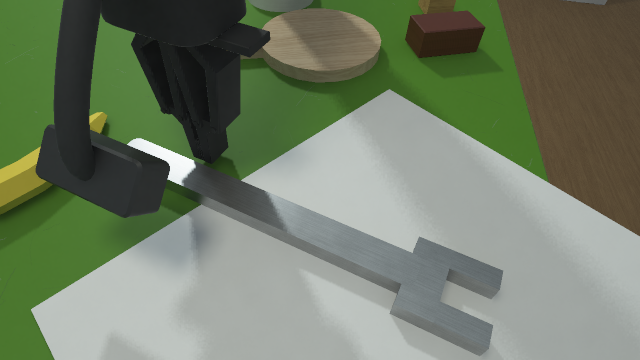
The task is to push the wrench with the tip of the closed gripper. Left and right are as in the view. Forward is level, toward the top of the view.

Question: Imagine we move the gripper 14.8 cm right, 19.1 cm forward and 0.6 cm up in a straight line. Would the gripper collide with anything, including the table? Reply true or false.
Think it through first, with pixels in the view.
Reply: Path of the gripper's tip: (211, 151) to (371, 33)
Height above the table: 0.5 cm to 1.1 cm
After 12.4 cm, a finger hits the paddle at (304, 68).
Answer: true
